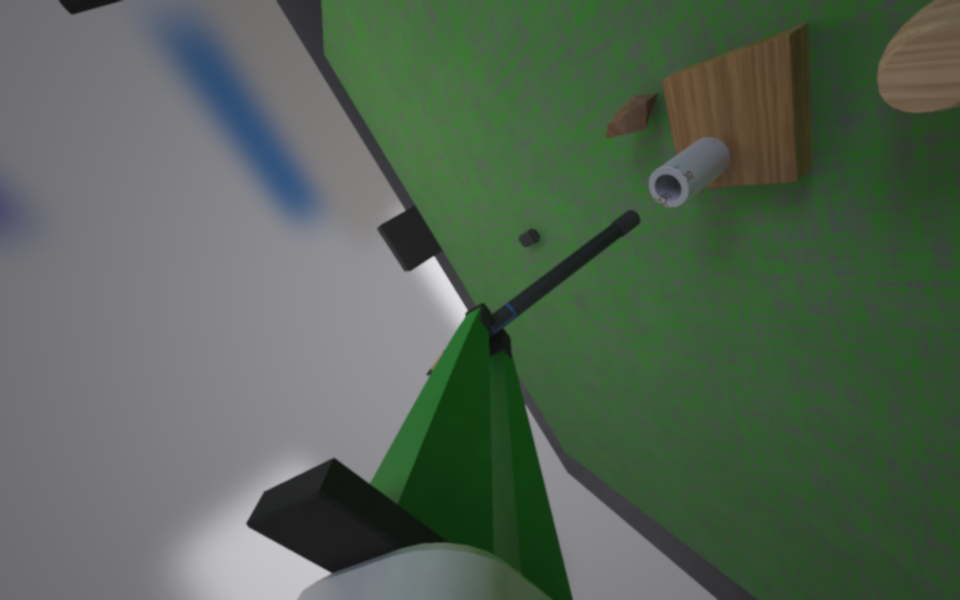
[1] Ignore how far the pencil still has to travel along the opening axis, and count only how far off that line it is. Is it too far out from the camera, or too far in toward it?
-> Too far in toward the camera, 3 mm.
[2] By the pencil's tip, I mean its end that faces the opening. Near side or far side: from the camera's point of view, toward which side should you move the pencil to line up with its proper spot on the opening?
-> Far side
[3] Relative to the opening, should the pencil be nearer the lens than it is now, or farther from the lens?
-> Farther
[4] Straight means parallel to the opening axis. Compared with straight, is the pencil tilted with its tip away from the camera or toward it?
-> It's tilted with its tip toward the camera.
